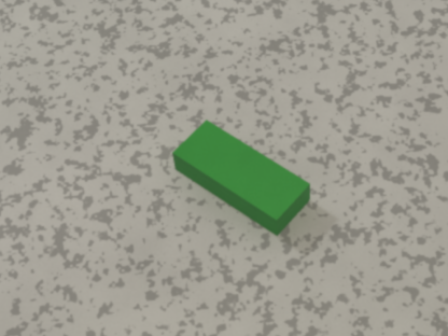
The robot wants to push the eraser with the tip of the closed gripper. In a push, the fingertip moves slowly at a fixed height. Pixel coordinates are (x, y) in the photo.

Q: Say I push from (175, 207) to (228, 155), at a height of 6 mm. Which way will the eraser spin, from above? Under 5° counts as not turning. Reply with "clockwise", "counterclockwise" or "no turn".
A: clockwise
